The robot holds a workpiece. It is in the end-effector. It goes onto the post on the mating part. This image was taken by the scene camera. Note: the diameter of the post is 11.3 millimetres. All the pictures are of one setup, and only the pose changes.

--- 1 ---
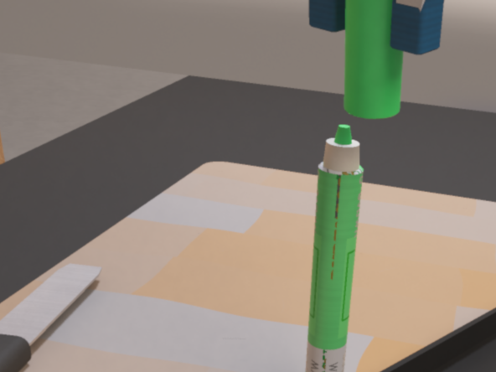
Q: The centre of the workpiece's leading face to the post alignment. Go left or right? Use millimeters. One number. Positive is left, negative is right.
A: 8

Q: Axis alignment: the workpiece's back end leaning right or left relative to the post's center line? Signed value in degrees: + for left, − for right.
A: 3

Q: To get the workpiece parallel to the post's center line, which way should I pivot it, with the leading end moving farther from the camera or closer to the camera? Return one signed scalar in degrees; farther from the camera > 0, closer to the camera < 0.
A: -9

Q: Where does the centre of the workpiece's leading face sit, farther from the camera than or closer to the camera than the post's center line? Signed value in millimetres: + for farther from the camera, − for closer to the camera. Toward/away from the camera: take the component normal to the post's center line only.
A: -12
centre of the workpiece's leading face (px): (371, 109)
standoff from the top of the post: 8 mm

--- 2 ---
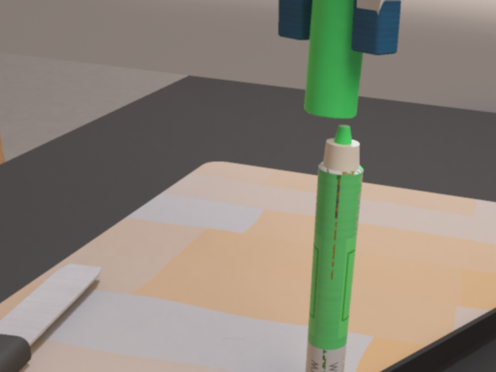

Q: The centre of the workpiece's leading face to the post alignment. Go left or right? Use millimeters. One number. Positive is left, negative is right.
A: -5

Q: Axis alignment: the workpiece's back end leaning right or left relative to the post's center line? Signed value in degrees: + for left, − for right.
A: -2

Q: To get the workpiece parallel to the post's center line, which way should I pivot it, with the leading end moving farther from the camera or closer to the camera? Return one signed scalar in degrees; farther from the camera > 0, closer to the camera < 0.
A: 0

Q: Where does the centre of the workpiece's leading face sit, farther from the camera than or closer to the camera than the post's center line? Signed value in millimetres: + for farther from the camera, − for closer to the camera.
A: 0
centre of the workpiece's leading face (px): (330, 112)
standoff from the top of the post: 4 mm

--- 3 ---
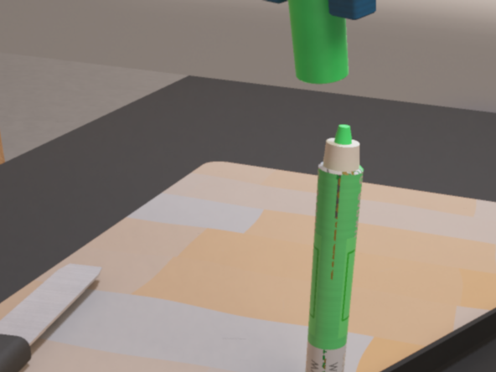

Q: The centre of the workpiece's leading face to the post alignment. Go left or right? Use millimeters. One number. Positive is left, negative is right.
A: -8

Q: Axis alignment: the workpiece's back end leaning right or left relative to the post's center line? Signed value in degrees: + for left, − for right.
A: 8

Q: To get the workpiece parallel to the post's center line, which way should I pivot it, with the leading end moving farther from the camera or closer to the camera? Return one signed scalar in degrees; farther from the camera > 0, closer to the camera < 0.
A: -11

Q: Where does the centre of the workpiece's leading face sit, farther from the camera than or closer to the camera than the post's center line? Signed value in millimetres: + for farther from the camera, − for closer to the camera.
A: 4
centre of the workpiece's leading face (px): (322, 74)
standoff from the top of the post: 14 mm

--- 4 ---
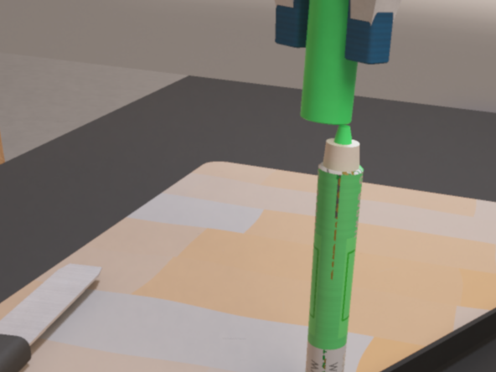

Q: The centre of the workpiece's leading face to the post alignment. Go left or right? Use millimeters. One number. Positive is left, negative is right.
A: -6

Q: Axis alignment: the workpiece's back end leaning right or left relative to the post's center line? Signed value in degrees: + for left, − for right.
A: -2

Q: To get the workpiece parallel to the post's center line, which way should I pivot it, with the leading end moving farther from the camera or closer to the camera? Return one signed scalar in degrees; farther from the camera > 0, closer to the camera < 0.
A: 2

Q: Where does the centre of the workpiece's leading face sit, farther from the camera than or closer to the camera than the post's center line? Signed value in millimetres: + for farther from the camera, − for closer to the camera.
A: 5
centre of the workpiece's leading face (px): (325, 119)
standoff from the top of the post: 0 mm

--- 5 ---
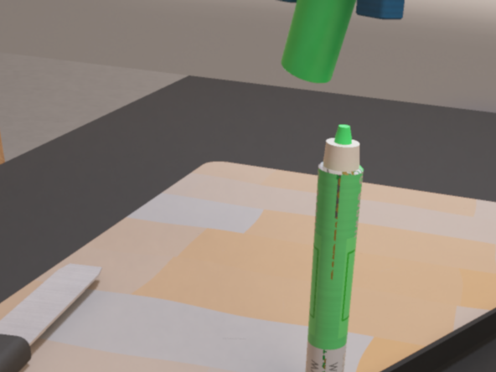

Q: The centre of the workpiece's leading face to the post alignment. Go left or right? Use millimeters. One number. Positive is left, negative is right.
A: -12

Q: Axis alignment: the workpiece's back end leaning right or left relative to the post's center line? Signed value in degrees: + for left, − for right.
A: -13

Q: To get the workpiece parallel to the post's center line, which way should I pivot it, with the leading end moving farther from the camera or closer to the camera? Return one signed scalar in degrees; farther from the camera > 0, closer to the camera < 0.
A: -13

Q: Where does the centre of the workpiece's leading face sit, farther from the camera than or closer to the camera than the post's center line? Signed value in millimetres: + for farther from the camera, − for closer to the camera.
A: 7
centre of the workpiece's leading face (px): (306, 70)
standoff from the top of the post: 14 mm

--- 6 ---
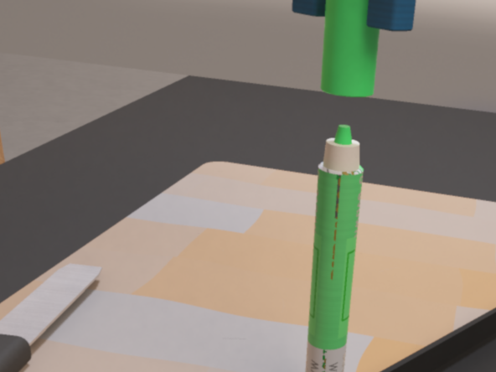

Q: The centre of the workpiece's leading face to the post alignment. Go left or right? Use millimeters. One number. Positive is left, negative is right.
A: 0

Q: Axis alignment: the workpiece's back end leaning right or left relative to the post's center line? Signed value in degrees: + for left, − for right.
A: 0

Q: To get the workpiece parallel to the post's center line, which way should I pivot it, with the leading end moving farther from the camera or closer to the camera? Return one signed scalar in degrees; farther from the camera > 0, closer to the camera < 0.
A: 0

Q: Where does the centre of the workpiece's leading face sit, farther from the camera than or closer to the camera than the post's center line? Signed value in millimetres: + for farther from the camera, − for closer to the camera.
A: 0
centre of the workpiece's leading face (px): (347, 91)
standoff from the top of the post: 10 mm

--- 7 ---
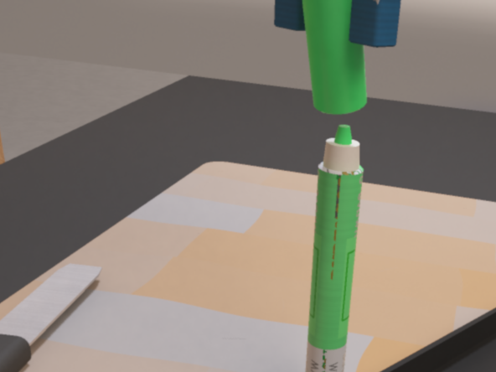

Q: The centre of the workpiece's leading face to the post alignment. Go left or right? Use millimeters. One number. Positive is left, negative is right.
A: -2

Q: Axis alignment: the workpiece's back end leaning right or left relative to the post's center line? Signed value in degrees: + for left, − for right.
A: 9

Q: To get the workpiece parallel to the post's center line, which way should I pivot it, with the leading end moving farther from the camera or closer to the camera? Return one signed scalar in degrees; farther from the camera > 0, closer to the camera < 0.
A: -13

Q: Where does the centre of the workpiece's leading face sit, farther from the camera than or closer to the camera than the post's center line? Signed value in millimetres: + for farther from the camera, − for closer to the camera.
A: -2
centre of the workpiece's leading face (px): (340, 103)
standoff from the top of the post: 7 mm

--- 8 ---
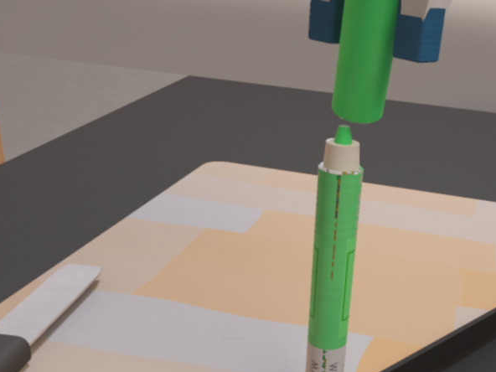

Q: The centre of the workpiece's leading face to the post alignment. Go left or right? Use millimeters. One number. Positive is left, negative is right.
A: 3

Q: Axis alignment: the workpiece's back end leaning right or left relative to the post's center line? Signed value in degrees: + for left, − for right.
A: -3

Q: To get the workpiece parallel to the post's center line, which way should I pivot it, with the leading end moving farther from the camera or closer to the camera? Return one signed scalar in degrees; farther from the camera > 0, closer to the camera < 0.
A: -17

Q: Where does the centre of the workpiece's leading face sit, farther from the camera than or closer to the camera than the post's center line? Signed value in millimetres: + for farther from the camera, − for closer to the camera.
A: 3
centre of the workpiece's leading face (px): (357, 110)
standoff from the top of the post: 4 mm
